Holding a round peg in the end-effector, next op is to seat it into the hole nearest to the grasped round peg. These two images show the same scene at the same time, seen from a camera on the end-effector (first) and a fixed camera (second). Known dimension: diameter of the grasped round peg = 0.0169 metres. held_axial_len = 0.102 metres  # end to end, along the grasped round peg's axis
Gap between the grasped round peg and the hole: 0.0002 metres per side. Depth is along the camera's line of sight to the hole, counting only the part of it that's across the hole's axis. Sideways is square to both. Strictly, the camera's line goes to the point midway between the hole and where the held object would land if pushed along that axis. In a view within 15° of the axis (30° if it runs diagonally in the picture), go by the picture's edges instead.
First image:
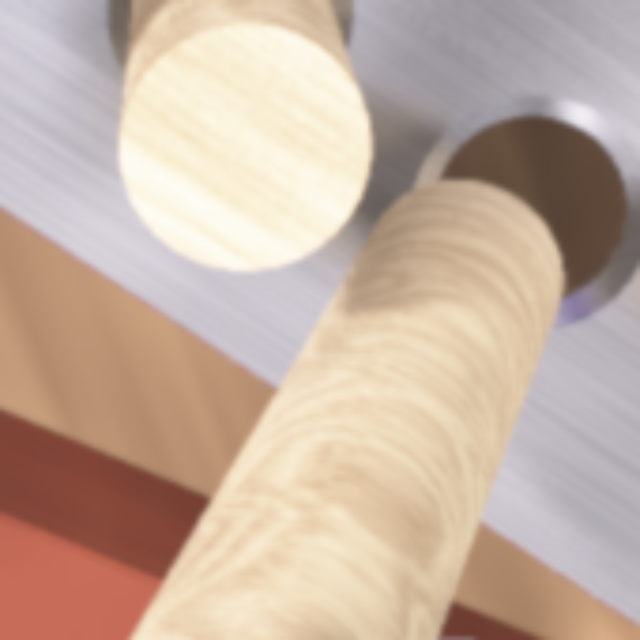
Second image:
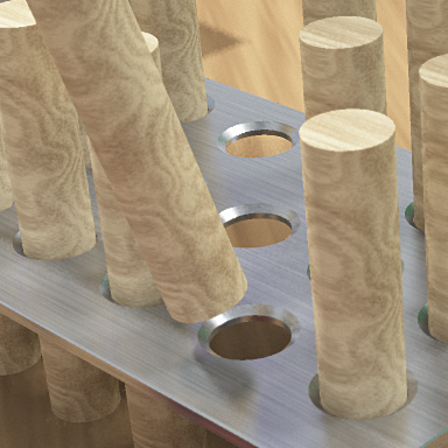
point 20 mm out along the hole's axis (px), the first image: (562, 273)
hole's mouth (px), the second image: (249, 331)
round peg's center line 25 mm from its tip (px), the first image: (412, 380)
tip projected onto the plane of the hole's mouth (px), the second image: (212, 337)
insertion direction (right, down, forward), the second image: [0.06, 0.87, 0.50]
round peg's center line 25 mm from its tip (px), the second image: (163, 194)
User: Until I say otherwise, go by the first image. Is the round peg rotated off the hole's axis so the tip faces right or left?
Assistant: right
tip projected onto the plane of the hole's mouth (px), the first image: (451, 247)
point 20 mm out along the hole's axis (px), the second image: (240, 247)
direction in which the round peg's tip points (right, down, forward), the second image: [0.31, 0.81, 0.50]
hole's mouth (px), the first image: (532, 215)
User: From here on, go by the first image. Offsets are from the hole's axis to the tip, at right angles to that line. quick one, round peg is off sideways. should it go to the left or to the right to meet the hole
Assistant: to the right
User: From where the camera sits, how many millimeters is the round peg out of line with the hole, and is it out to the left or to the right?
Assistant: 8 mm, to the left
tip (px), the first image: (462, 275)
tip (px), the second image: (208, 297)
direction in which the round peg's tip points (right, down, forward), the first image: [0.24, -0.30, 0.92]
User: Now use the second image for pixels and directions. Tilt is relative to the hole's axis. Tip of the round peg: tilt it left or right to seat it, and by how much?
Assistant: Left by 15°
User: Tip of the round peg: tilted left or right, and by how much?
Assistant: Right by 15°
